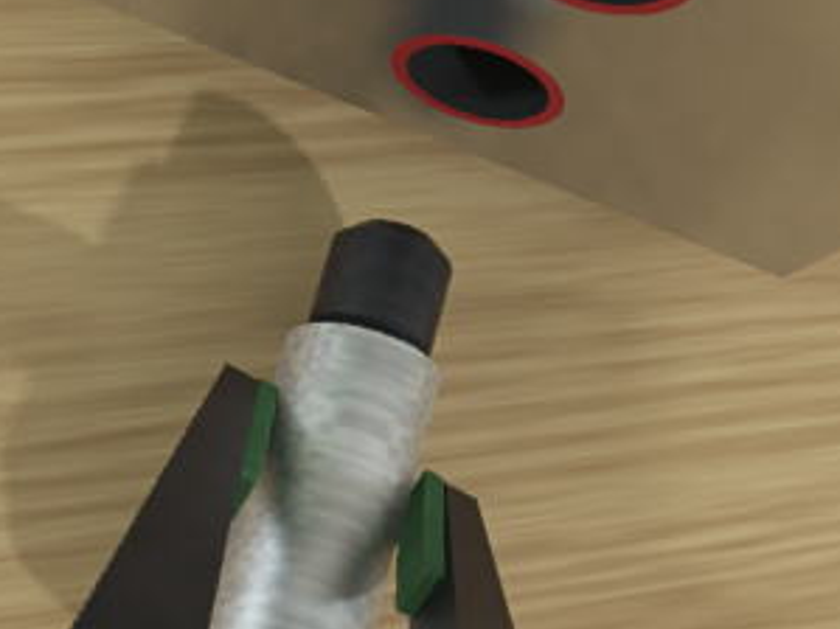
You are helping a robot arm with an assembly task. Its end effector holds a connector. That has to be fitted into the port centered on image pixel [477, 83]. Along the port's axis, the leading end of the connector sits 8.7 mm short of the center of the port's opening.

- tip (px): [396, 241]
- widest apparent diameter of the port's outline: 148 px
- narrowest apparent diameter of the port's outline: 67 px
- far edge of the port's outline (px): [467, 113]
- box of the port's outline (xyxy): [406, 43, 549, 120]
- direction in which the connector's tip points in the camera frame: [0.24, -0.90, 0.37]
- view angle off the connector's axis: 65°
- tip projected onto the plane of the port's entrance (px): [418, 168]
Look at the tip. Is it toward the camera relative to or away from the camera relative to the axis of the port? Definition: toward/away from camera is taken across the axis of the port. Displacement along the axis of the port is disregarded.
away
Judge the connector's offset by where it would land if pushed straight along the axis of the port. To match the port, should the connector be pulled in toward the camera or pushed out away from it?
Pulled in
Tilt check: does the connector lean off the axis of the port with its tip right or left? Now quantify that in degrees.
left, 1°
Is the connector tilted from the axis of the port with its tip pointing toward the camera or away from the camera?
away
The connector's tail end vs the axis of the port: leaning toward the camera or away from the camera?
toward
